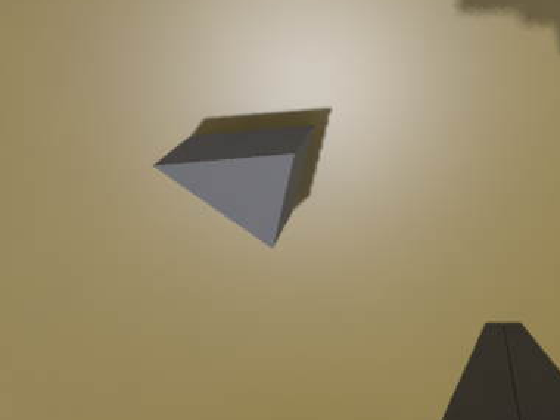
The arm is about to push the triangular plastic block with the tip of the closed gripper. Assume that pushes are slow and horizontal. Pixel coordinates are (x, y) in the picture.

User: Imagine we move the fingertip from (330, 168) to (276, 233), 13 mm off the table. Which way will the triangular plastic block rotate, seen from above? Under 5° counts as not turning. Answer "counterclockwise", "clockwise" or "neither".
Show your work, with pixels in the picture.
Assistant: In the picture, it goes mostly down.
The center of mass is at (254, 173). Projected to the push's height, it's at (257, 169).
The push's line passes right of the center of mass.
Pushing down, right of the center of mass, turns it clockwise.
Answer: clockwise
